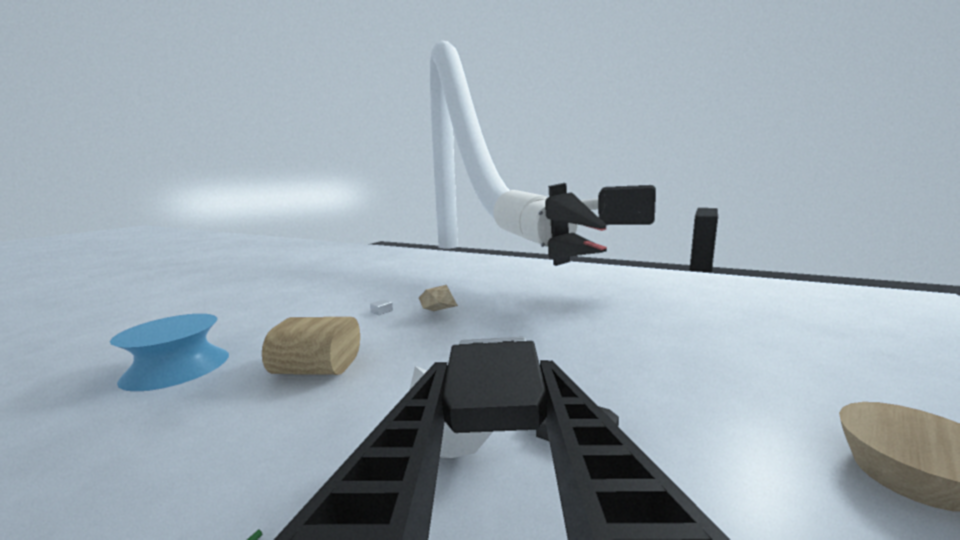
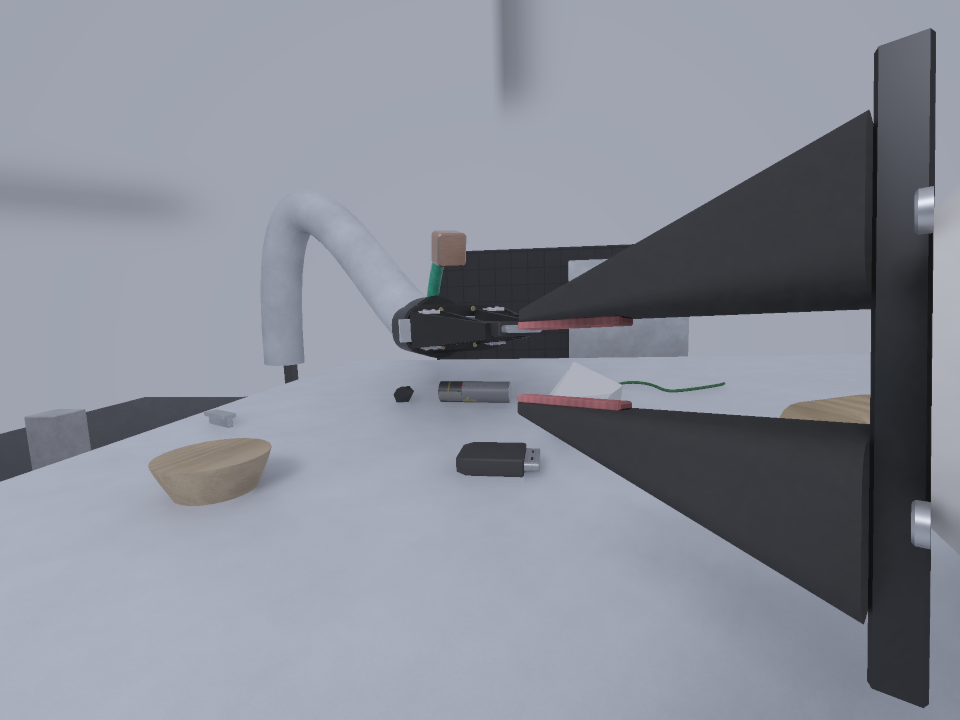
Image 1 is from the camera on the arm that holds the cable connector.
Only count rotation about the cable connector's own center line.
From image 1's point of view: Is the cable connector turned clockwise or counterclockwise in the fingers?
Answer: counterclockwise
